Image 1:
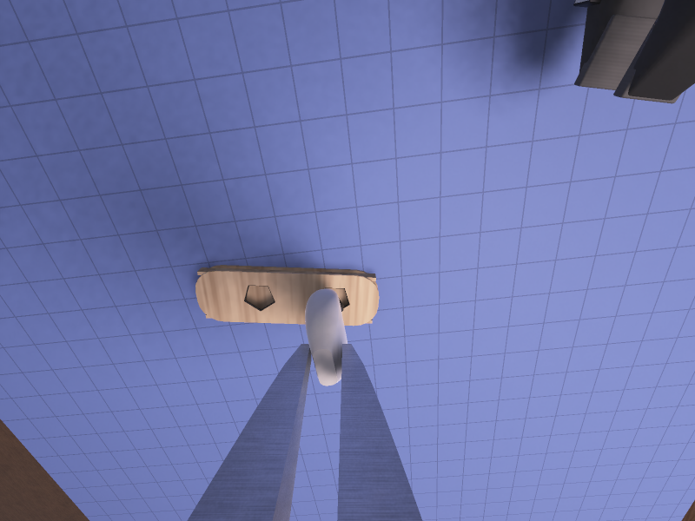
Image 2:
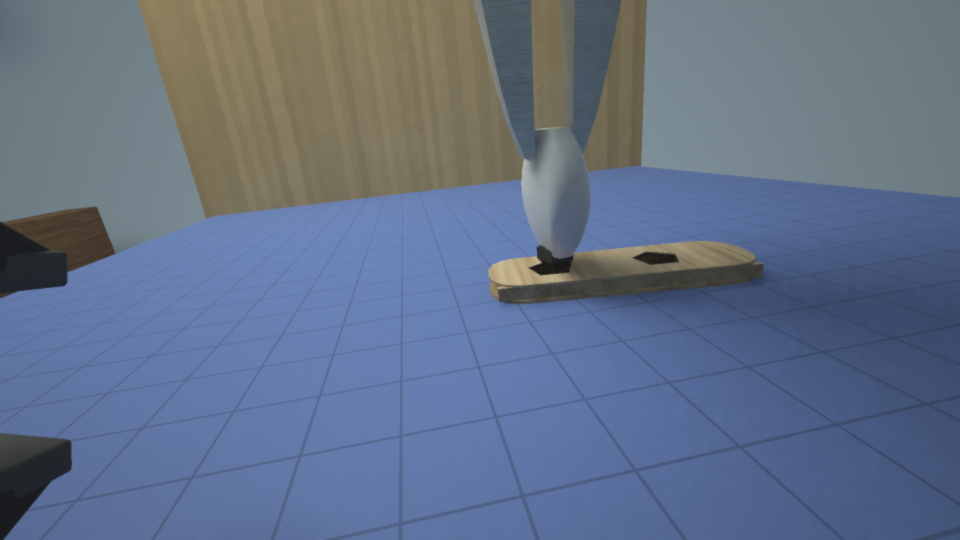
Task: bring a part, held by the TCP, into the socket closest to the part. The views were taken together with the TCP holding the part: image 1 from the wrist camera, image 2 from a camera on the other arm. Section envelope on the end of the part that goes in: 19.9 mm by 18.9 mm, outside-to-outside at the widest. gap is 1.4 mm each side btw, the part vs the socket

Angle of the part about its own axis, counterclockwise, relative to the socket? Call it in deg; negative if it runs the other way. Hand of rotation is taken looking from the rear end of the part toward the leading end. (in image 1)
11
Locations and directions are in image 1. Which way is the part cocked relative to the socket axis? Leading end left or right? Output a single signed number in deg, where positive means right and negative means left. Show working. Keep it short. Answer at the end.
Leading end at (330, 300)
50 mm back along its center line: (327, 341)
If it were straight, that would be at (325, 342)
The difference has a component of 1.2 px right
At about 1.61 px/mm, that's 1.2 / 1.61 = 0.7 mm
Its rear end leans asin(0.7 / 50) = 1° that way, so its leading end points left
Final answer: -1
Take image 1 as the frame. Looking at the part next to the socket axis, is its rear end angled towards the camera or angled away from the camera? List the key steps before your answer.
If it were straight, the part would be seen about 32° from end-on
It's seen about 30° from end-on
Its rear end leans 32 - 30 = 2° towards the camera, so its leading end points away from the camera
Final answer: Towards
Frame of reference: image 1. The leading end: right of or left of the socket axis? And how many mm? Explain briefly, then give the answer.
Leading end at (330, 300), socket at (334, 299)
Gap along the axis ≈ 0.8 mm
Pushed straight in, it lands at (330, 299)
Its miss has a component of 4.1 px left
Scale that way ≈ 1.28 px/mm
Offset = 4.1 / 1.28 = 3.2 mm
Final answer: 3.2 mm left
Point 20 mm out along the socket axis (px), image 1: (333, 314)
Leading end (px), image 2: (556, 266)
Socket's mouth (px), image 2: (550, 267)
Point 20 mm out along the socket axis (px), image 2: (549, 233)
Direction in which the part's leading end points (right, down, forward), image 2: [0.11, 0.93, 0.34]
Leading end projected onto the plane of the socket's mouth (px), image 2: (556, 267)
